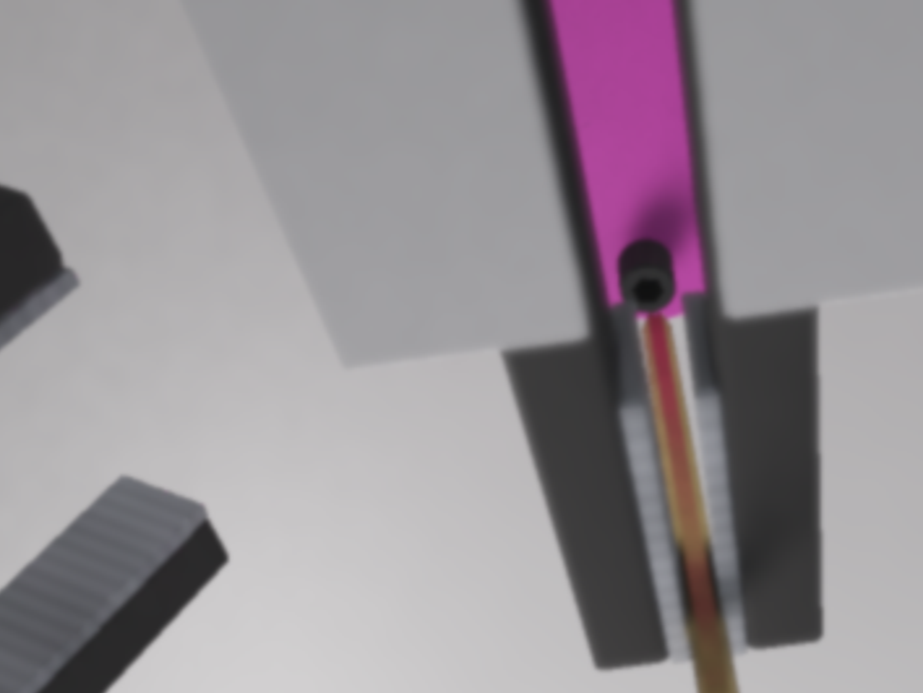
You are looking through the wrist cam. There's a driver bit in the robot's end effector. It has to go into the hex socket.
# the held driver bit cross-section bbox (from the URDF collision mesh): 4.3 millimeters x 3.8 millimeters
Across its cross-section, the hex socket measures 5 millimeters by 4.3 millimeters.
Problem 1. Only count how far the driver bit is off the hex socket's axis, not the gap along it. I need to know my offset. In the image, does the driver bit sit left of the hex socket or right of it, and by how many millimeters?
Right of it, 0.6 mm
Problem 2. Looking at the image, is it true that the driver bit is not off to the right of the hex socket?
No
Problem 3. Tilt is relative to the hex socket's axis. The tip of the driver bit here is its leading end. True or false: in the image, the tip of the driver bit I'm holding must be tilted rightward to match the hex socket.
True
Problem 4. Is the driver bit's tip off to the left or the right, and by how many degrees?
The left, 1.5°
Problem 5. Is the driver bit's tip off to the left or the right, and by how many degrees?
The left, 1.5°
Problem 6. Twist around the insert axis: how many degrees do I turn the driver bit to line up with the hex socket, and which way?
12.3°, clockwise
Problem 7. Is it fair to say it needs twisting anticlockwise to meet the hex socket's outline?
No
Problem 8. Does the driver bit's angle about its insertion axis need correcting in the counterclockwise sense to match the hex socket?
No.
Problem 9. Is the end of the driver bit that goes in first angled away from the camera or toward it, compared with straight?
away
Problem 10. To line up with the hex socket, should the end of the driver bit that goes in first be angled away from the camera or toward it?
toward
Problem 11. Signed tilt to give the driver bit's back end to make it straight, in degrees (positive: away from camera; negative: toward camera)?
+9.3°
